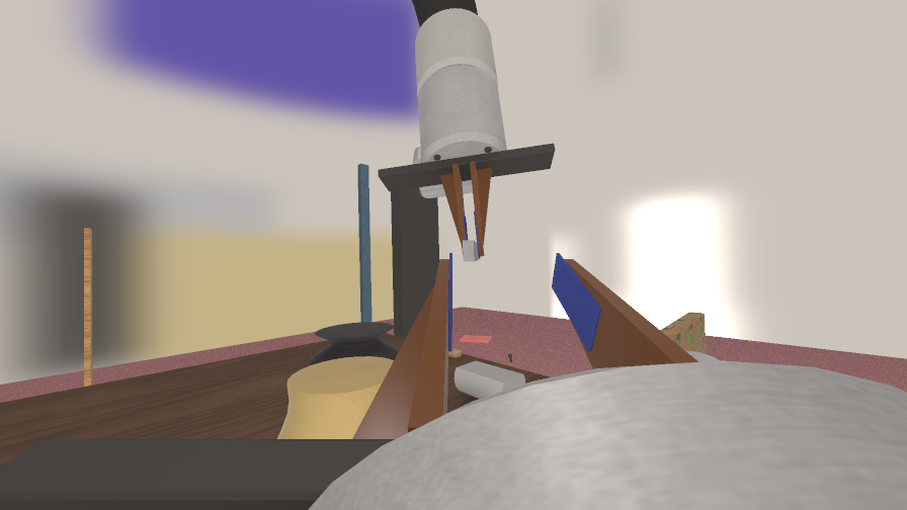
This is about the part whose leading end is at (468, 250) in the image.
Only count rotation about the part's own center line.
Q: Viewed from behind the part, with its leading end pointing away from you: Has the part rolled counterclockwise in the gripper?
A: yes
